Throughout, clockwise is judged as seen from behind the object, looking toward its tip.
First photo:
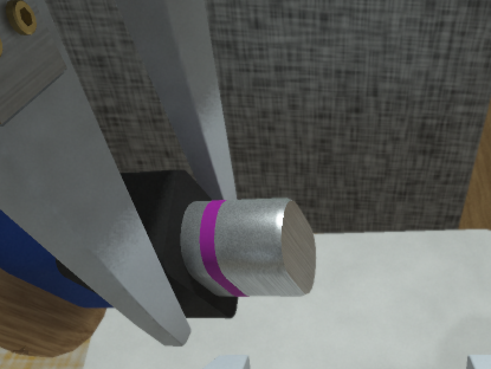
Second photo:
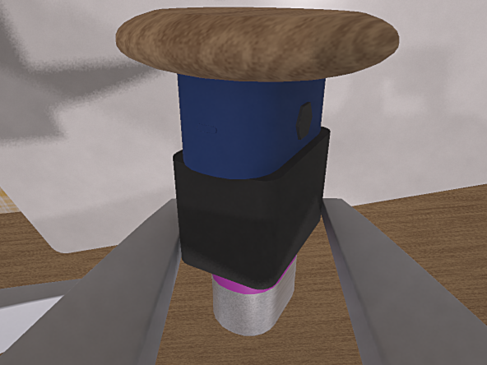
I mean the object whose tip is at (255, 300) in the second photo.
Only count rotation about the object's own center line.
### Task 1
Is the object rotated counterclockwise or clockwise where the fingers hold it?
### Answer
Clockwise
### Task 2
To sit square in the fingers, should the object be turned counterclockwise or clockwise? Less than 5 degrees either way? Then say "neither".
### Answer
Counterclockwise
